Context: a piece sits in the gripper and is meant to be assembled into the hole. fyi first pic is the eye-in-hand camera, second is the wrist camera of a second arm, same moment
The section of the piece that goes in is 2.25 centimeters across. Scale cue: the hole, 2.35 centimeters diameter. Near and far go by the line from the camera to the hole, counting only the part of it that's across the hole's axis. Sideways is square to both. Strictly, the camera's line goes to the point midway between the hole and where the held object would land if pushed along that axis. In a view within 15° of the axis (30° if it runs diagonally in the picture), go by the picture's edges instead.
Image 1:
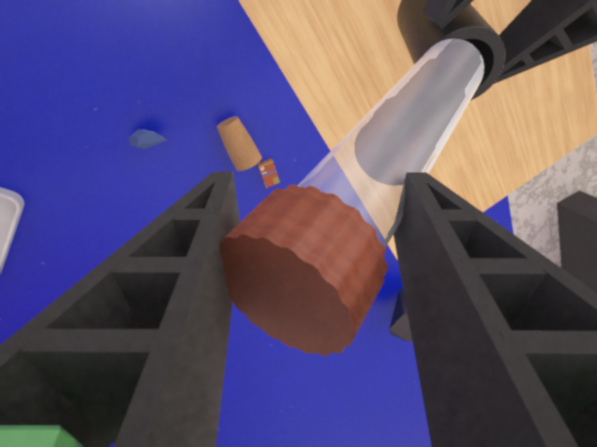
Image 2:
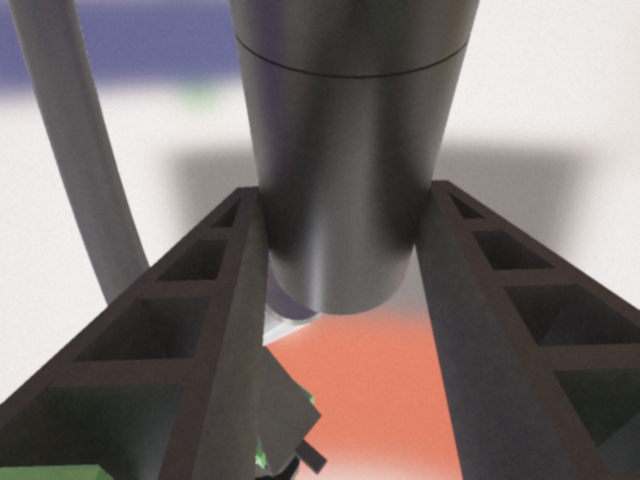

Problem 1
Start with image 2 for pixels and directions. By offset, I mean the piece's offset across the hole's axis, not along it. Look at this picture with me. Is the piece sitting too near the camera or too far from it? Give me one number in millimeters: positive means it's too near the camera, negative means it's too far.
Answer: -2.3 mm
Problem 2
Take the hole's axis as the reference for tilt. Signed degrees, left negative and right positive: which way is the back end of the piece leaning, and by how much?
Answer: -23°
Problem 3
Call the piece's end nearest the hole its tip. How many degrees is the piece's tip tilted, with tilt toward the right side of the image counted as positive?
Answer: 23°
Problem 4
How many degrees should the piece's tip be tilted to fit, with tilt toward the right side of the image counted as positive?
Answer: -23°
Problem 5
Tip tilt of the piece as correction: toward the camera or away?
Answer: As correction, the tip should be tilted 17° away from the camera.
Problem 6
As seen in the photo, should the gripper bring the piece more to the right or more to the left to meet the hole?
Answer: It should bring it more to the right.
